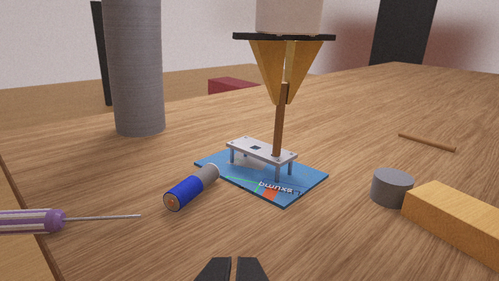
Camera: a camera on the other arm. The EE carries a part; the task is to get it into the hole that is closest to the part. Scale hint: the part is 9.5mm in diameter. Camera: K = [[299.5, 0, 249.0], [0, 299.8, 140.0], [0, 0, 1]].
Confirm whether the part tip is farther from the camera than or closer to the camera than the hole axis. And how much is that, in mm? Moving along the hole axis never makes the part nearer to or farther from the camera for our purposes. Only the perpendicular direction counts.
Can't tell exactly from this view: probably between 6.0 mm closer and 6.0 mm farther. A closer look or another angle would help.
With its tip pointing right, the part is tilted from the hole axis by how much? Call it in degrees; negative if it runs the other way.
-1.0
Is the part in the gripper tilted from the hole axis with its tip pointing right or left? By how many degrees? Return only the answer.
1.0° left
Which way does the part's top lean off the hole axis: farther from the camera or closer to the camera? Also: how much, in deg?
0.3° closer
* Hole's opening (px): [275, 155]
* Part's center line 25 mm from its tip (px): [278, 133]
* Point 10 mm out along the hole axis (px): [275, 147]
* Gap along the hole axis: 1.5 mm
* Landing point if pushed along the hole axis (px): [276, 155]
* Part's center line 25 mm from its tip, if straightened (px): [277, 133]
